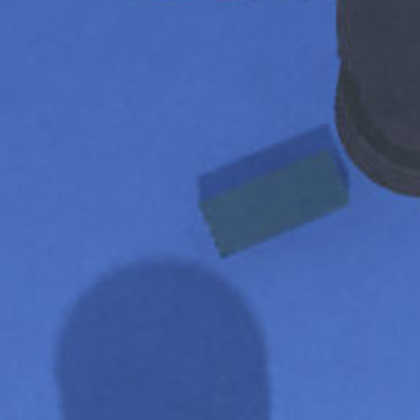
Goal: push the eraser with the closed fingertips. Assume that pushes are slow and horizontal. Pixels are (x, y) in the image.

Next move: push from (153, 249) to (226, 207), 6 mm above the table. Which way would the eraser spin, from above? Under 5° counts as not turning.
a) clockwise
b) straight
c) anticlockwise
a
